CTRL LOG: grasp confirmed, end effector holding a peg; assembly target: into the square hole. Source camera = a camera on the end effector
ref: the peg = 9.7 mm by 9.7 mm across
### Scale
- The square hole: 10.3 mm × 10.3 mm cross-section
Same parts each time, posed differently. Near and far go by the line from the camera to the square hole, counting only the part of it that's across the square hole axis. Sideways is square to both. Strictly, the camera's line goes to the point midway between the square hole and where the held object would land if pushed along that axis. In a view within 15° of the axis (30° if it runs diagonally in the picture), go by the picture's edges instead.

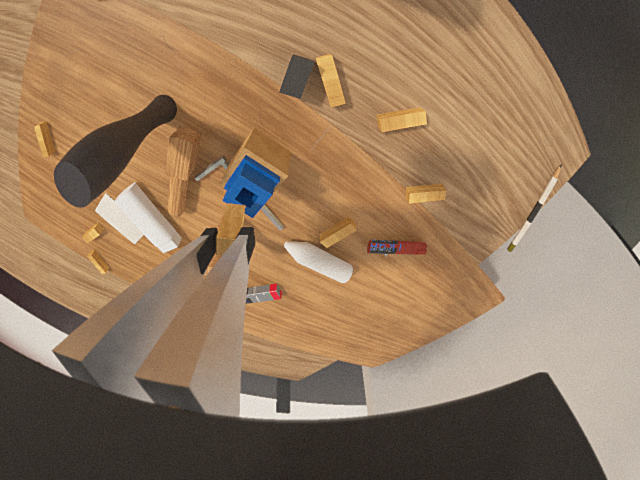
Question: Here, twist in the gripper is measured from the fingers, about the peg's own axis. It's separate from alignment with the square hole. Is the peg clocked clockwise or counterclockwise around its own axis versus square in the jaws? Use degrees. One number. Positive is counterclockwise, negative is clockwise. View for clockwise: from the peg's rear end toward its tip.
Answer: -13

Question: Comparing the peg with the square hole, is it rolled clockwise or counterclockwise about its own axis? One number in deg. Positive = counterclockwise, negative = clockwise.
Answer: 26

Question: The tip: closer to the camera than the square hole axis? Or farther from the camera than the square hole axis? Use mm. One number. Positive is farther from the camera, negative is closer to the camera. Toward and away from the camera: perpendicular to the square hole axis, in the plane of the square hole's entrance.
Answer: 4

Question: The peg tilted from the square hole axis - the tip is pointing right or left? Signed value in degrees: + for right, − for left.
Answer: -2

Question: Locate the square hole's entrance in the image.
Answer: (246, 198)

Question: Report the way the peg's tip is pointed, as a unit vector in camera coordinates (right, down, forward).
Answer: [-0.14, -0.56, 0.81]

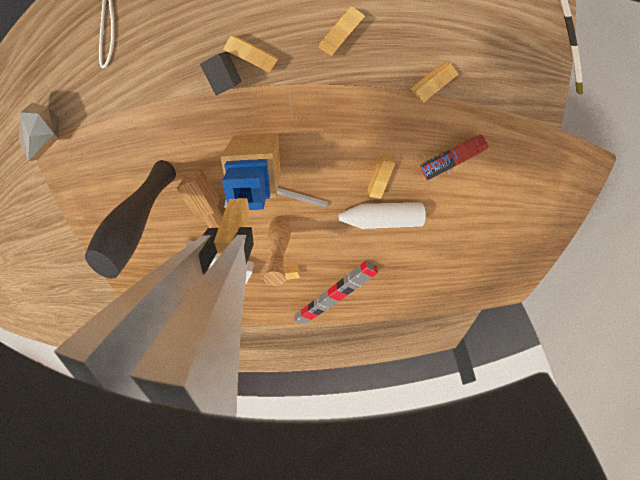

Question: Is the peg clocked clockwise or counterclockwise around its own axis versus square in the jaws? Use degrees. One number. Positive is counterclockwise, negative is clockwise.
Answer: 0

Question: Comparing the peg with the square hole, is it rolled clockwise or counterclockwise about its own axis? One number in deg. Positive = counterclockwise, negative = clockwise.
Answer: 0

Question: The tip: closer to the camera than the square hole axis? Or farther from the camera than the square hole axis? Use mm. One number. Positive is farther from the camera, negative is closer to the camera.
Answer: 0

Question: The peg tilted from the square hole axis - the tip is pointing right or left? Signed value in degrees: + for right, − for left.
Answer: 0

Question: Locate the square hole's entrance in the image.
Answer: (243, 195)

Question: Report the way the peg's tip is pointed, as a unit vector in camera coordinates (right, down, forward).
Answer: [-0.04, -0.69, 0.72]

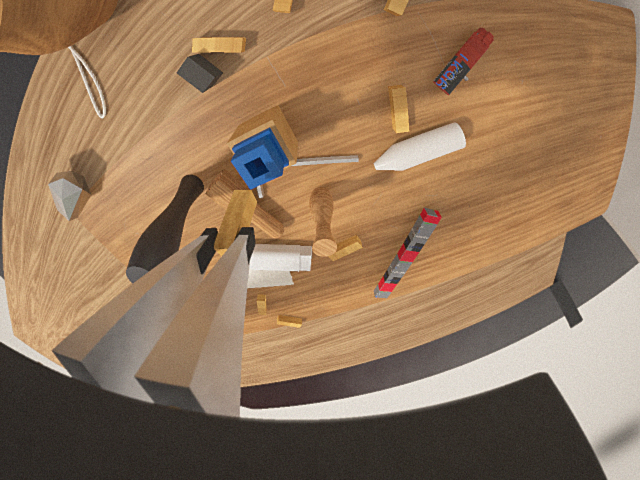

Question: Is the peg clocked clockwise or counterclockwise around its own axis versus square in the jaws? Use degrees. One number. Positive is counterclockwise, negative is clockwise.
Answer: 9

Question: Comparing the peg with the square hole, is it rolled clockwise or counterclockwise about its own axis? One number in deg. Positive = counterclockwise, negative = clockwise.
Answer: -17

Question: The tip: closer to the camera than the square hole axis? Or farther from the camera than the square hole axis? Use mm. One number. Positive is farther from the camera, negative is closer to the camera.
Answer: 7

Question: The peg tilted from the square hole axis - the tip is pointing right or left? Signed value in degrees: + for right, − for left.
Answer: 2

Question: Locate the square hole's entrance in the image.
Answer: (256, 168)

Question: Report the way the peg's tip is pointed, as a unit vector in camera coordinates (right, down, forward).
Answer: [0.14, -0.87, 0.47]
